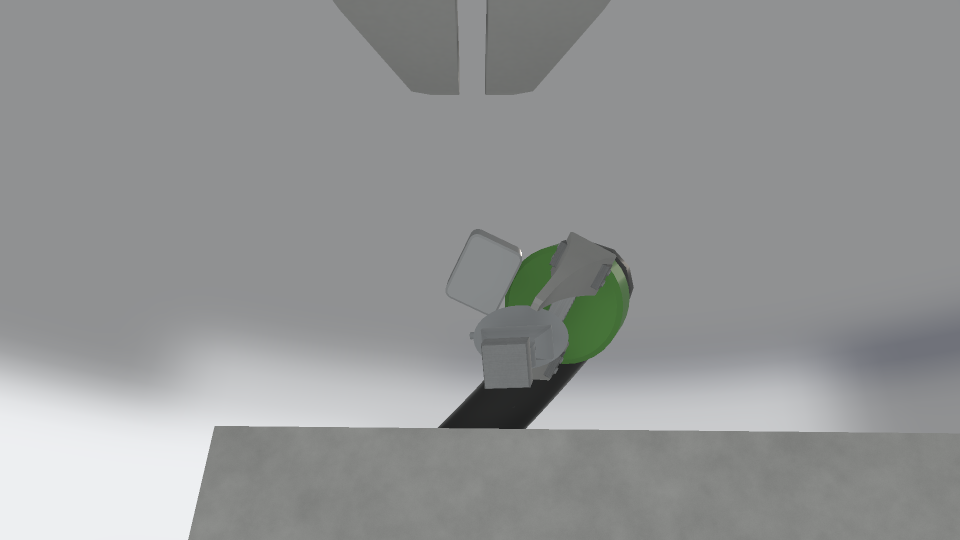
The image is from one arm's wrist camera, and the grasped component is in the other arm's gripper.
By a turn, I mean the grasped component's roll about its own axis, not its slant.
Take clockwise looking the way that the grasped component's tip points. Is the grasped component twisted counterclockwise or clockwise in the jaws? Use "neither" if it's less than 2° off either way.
Clockwise
